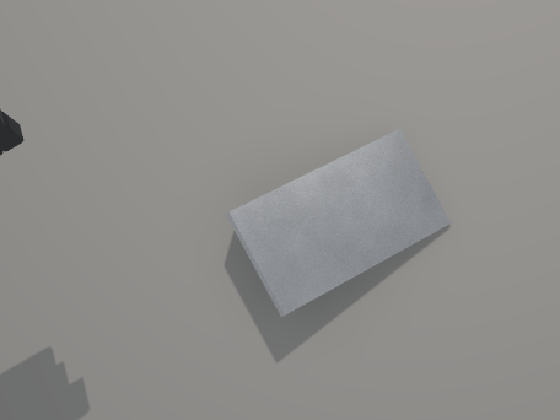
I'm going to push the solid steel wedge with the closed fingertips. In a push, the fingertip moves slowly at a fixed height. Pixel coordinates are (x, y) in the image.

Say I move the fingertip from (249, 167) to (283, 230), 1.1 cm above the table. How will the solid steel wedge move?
It slides, and turns counterclockwise by about 15° (seen from above).
